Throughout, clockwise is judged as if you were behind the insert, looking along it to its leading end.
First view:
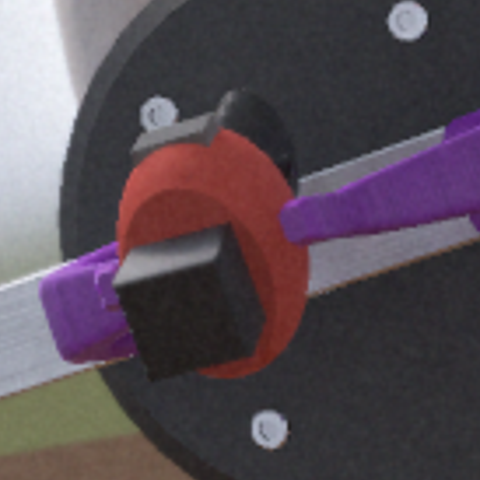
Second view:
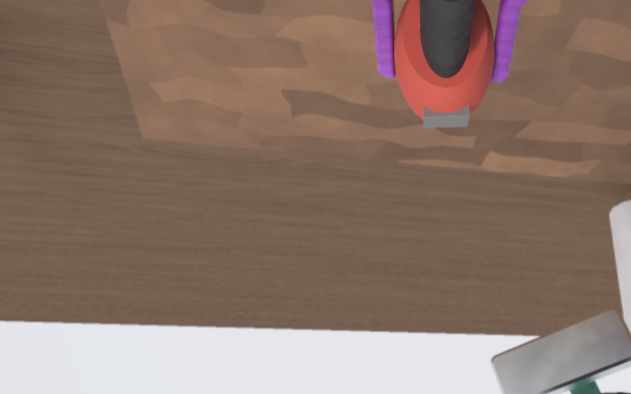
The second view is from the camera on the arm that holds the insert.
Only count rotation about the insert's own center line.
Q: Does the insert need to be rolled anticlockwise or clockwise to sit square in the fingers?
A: clockwise
